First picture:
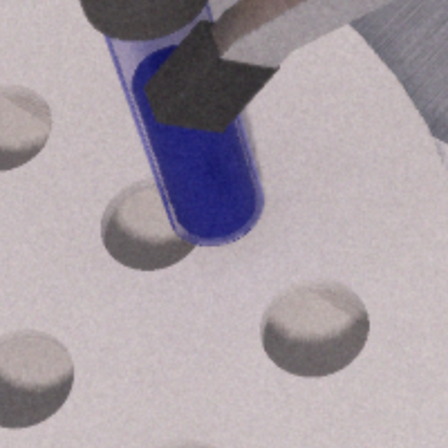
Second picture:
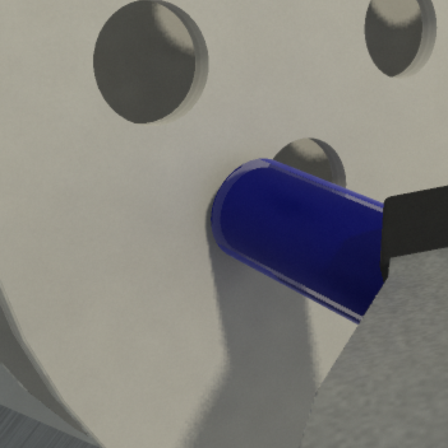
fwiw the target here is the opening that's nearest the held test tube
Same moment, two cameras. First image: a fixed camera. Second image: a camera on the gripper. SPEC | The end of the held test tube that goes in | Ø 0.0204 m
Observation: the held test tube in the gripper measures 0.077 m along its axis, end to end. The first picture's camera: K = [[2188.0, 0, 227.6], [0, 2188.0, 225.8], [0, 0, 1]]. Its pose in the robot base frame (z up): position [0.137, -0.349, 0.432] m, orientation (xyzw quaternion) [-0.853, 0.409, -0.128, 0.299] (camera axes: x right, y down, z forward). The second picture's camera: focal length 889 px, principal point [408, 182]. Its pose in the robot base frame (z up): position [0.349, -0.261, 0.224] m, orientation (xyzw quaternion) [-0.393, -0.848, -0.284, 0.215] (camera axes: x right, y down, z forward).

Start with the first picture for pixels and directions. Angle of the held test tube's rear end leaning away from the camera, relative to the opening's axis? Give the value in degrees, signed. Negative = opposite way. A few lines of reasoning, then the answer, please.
Leading end at [217, 208]
50 mm back along its center line: [167, 54]
If it were straight, that would be at [174, 80]
The difference has a component of 27.3 px further from the camera
At about 4.43 px/mm, that's 27.3 / 4.43 = 6.2 mm
Its rear end leans asin(6.2 / 50) = 7° that way, so its leading end points nearer to the camera
Answer: 7
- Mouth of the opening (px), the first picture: [152, 223]
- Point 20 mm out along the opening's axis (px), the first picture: [133, 176]
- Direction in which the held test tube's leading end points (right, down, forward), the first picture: [0.18, 0.57, 0.80]
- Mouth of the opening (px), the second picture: [305, 191]
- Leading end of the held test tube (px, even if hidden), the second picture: [252, 208]
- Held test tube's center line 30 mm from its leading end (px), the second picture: [357, 256]
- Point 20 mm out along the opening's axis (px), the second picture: [370, 206]
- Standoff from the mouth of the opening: 1.3 mm
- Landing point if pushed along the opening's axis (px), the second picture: [248, 206]
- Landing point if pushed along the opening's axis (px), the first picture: [218, 211]
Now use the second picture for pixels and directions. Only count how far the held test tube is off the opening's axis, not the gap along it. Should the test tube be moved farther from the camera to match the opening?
Yes
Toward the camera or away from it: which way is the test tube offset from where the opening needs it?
Toward
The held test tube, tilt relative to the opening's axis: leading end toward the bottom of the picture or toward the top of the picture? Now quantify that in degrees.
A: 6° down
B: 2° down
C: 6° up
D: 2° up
C
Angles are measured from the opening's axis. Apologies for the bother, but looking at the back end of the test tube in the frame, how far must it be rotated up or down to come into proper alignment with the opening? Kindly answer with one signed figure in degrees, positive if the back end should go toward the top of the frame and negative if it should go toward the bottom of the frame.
+6°
